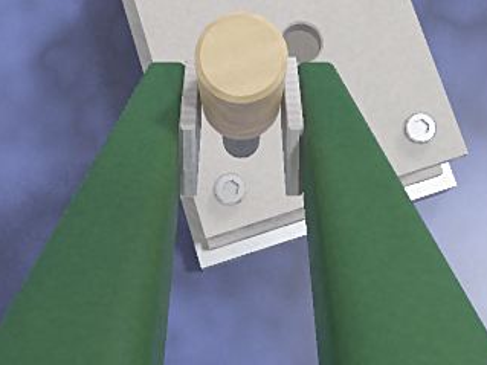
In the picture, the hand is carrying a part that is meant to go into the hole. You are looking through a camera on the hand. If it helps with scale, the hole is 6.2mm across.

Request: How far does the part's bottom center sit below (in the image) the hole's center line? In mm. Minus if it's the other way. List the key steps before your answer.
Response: Bottom at (241, 140), hole at (301, 42)
Gap along the axis ≈ 31.7 mm
Pushed straight in, it lands at (241, 175)
Its miss has a component of 132.6 px down in the image
Scale that way ≈ 6.67 px/mm
Offset = 132.6 / 6.67 = 19.9 mm
So: 19.9
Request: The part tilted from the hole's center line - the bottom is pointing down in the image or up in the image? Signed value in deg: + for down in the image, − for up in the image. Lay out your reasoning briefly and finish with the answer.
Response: Bottom at (241, 140)
30 mm back along its center line: (241, 88)
If it were straight, that would be at (241, 88)
The difference has a component of 0.0 px down in the image
At about 10.45 px/mm, that's 0.0 / 10.45 = 0.0 mm
Its rear end leans asin(0.0 / 30) = 0° that way
So: 0
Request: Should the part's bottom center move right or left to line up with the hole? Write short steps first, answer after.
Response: Bottom at (241, 140), hole at (301, 42)
Gap along the axis ≈ 31.7 mm
Pushed straight in, it lands at (241, 175)
Its miss has a component of 60.9 px left
Scale that way ≈ 6.74 px/mm
Offset = 60.9 / 6.74 = 9.0 mm
So: right
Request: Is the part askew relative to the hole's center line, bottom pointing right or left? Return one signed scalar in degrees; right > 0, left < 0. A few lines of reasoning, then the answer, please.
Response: Bottom at (241, 140)
30 mm back along its center line: (241, 88)
If it were straight, that would be at (241, 88)
The difference has a component of 0.0 px right
At about 10.6 px/mm, that's 0.0 / 10.6 = 0.0 mm
Its rear end leans asin(0.0 / 30) = 0° that way
So: 0
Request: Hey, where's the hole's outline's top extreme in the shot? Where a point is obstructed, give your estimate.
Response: (300, 22)
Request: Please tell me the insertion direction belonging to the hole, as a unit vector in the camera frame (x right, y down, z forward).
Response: [0.00, 0.31, 0.95]
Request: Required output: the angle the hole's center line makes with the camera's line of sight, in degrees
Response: 14 deg
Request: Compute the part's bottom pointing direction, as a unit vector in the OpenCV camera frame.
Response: [0.00, 0.31, 0.95]
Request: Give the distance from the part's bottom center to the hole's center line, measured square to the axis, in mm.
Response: 21.8 mm
